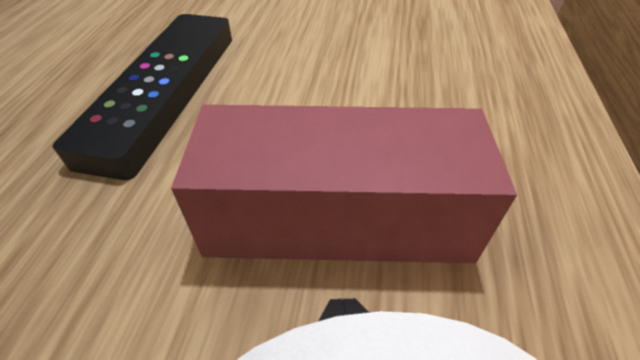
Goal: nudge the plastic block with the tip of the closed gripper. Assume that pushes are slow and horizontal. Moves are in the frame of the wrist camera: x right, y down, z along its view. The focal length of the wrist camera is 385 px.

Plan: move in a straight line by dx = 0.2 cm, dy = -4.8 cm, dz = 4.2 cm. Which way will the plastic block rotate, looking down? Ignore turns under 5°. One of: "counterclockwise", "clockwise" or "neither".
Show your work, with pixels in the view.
The push goes from [342, 304] to [340, 177].
In the view, it goes mostly up.
The center of mass is at [339, 184]. Projected to the push's height, it's at [340, 165].
The push's line passes through the center of mass.
Pushing up, through the center of mass, slides it with almost no turn.
Answer: neither
